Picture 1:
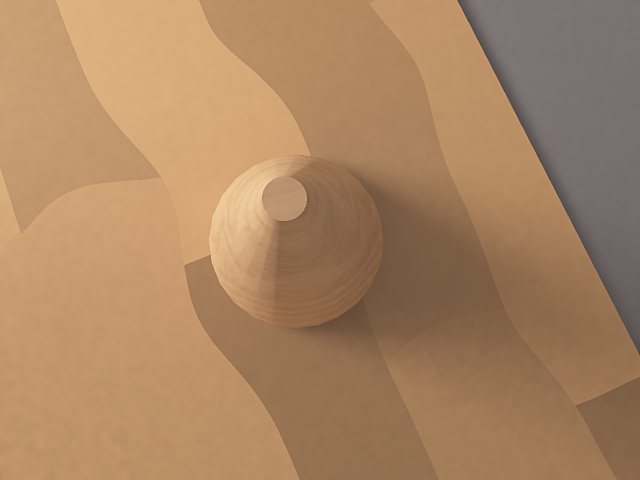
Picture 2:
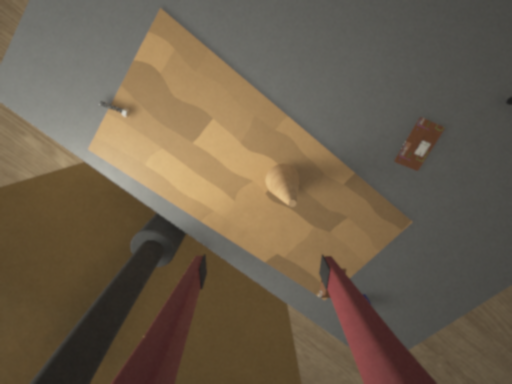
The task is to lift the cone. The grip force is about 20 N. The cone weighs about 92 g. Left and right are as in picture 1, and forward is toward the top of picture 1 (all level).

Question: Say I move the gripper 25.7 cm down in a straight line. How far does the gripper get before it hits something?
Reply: About 21.7 cm
